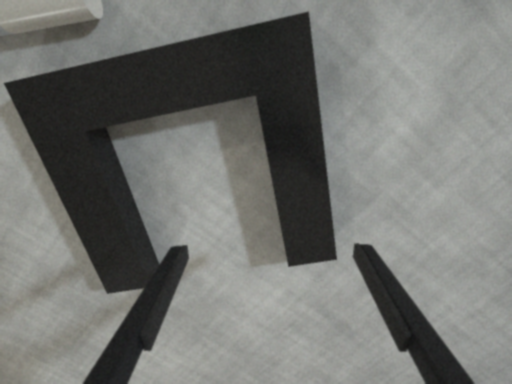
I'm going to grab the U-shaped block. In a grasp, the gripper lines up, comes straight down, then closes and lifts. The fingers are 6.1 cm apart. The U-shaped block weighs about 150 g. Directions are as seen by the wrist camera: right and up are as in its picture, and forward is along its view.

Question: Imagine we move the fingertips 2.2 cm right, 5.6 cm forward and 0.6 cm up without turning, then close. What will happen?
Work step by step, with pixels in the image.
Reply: Open fingertips: (250, 220) and (358, 219)
Their height above the table: 0.5 cm
Way in: clear.
The fingers overlap it by 1.3 cm from their tips.
Width at the pads: 2.7 cm
Once gripped, the pads press on it about 10° from head-on.
Weight: about 150 g
Center of mass: (186, 153), 7.3 cm horizontally from the middle of where it's gripped
The pads can hold that.
Answer: It's held firmly, and lifts cleanly.

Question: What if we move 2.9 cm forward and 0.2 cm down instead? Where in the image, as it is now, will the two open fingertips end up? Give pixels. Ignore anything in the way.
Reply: (203, 243) and (332, 242)

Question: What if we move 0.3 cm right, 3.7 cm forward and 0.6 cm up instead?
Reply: (212, 223) and (334, 222)

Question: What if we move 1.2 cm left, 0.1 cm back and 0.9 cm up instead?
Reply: (156, 226) and (321, 224)

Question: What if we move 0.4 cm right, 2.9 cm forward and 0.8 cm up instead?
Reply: (212, 222) and (341, 220)

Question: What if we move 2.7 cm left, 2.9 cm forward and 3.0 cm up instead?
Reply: (147, 176) and (275, 174)

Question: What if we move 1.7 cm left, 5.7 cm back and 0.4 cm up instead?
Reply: (17, 297) and (369, 296)

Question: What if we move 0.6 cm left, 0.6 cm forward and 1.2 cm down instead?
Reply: (175, 278) and (330, 277)

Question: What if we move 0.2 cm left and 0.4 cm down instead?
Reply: (184, 263) and (348, 261)
